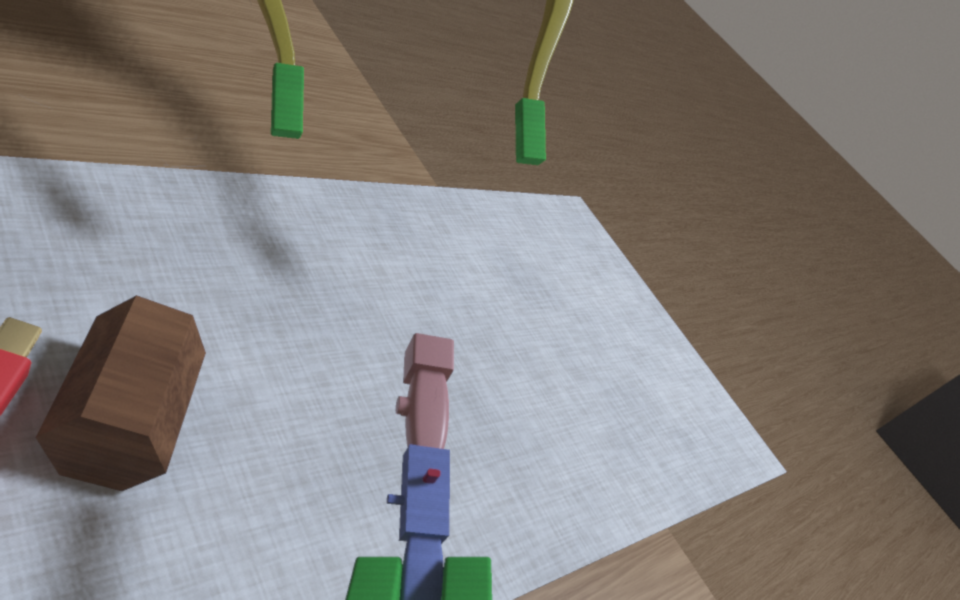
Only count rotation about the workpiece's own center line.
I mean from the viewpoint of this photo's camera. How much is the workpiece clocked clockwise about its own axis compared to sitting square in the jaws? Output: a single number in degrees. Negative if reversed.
19.2
